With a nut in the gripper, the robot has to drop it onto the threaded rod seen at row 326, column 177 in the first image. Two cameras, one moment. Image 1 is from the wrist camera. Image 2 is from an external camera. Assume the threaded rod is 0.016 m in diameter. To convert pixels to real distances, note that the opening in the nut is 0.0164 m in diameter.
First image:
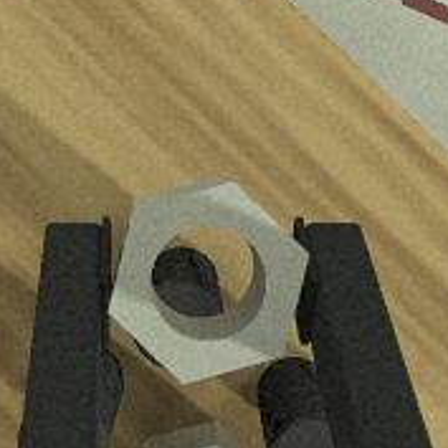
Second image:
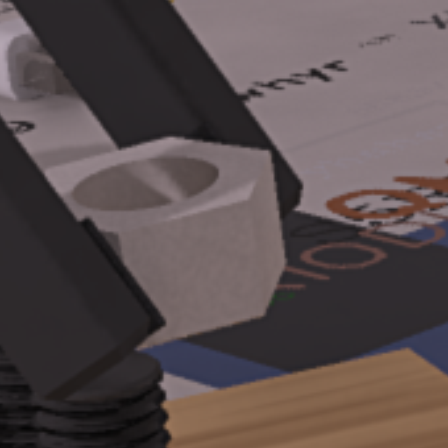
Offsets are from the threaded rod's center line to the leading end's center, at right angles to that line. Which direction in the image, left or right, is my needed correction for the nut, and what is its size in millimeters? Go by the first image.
Left, 3.8 mm
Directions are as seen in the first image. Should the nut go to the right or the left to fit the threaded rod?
It should go to the left.
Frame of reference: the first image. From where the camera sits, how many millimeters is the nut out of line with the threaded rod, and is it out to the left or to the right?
3.8 mm, to the right
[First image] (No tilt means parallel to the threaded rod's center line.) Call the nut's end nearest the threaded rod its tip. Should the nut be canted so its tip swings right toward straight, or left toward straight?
Right
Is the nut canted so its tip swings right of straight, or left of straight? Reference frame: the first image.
Left
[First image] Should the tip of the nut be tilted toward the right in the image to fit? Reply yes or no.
yes
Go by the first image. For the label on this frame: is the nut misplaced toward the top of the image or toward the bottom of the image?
Top
